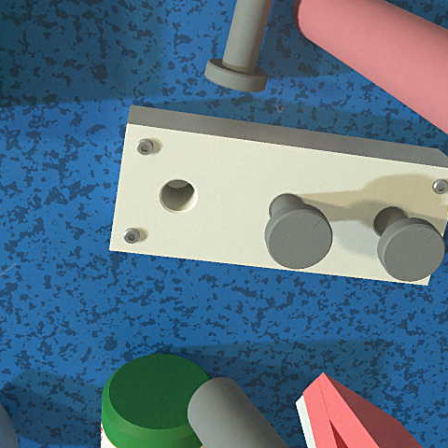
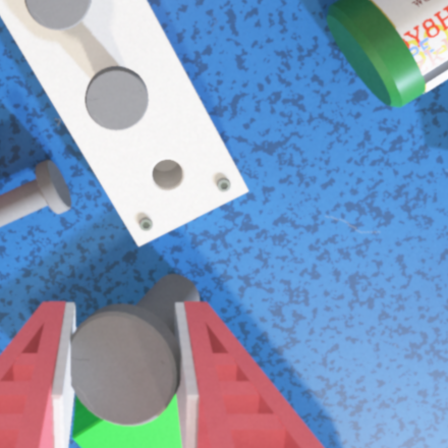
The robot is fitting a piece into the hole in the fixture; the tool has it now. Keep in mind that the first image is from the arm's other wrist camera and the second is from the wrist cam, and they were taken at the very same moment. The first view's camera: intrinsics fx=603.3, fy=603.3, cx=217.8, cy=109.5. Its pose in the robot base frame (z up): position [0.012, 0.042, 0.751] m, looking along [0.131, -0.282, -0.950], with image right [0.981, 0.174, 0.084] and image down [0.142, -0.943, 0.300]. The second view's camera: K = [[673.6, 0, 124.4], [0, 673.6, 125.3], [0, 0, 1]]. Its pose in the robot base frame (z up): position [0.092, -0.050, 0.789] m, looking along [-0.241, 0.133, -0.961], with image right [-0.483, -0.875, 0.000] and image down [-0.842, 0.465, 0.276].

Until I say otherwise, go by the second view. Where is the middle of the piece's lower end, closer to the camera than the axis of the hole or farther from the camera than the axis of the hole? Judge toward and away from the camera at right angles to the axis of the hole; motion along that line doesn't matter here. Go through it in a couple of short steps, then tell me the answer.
The second view: leading end at [175, 297], hole at [167, 174]
The first view: leading end at [215, 405], hole at [178, 196]
Let g be the gap along the axis, d the offset away from the second view's camera, and s the offset to the right in the second view
s ≈ -2.5 mm
In the second view it looks 23.0 mm out along the axis: 0.35 g + 0.94 d + 0.02 s = 23.0
In the first view it looks 31.7 mm out along the axis: 0.43 g - 0.46 d + 0.77 s = 31.7
Solving: g = 74.7 mm, d = -3.3 mm
Answer: closer
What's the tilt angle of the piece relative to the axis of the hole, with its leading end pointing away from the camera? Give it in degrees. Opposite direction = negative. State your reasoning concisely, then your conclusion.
Leading end at [175, 297]
30 mm back along its center line: [123, 363]
If it were straight, that would be at [191, 405]
The difference has a component of 41.4 px closer to the camera
At about 5.92 px/mm, that's 41.4 / 5.92 = 7.0 mm
Its rear end leans asin(7.0 / 30) = 13° that way, so its leading end points farther from the camera
Answer: 13
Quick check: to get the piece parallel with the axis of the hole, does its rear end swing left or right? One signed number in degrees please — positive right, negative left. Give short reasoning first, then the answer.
Leading end at [175, 297]
30 mm back along its center line: [123, 363]
If it were straight, that would be at [191, 405]
The difference has a component of 60.0 px left
At about 6.9 px/mm, that's 60.0 / 6.9 = 8.7 mm
Its rear end leans asin(8.7 / 30) = 17° that way, so its leading end points right
Answer: 17
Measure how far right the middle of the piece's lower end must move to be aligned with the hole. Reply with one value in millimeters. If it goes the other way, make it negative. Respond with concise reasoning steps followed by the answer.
Leading end at [175, 297], hole at [167, 174]
Gap along the axis ≈ 74.4 mm
Pushed straight in, it lands at [157, 165]
Its miss has a component of 8.4 px left
Scale that way ≈ 3.41 px/mm
Offset = 8.4 / 3.41 = 2.5 mm
Answer: 2.5
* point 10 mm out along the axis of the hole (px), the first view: [179, 213]
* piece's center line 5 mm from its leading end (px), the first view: [229, 425]
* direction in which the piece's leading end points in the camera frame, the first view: [-0.42, -0.14, 0.90]
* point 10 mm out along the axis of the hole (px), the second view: [169, 186]
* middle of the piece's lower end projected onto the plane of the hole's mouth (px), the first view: [193, 193]
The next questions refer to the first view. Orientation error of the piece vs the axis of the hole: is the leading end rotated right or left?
left
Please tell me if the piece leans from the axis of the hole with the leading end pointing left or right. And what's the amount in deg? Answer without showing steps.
21° left
